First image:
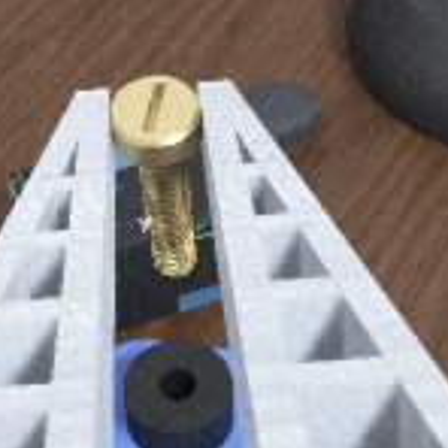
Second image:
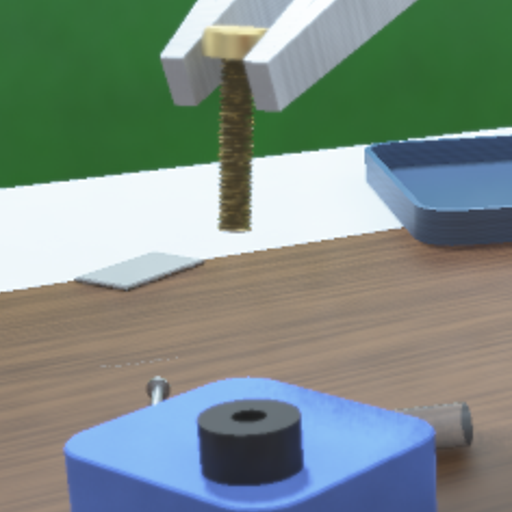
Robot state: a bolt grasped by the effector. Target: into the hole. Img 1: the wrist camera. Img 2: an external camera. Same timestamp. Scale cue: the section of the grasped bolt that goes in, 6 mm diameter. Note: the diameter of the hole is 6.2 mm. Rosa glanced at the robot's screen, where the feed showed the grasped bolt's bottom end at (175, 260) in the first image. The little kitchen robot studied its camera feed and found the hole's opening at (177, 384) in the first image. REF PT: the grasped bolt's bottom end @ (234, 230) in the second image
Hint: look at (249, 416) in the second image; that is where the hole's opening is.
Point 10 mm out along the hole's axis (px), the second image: (245, 361)
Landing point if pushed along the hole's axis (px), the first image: (184, 390)
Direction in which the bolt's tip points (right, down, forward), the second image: [-0.06, 0.96, 0.29]
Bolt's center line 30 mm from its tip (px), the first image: (156, 122)

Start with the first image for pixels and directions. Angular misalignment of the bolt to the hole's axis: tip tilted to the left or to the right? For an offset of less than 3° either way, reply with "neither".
neither

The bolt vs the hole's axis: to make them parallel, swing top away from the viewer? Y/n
Yes

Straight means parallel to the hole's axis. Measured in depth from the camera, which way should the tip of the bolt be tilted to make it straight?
Toward the camera
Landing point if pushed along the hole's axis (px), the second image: (247, 413)
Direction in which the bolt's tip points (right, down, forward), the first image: [0.06, 0.62, 0.78]
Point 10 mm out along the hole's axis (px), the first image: (174, 348)
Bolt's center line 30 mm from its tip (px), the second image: (237, 46)

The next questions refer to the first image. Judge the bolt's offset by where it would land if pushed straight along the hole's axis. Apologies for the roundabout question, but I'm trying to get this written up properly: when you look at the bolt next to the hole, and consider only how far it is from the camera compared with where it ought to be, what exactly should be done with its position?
Move it farther from the camera

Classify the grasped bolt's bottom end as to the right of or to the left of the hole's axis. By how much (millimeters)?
Right, 1 mm

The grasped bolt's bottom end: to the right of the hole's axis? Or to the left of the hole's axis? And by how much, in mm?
Right, 1 mm
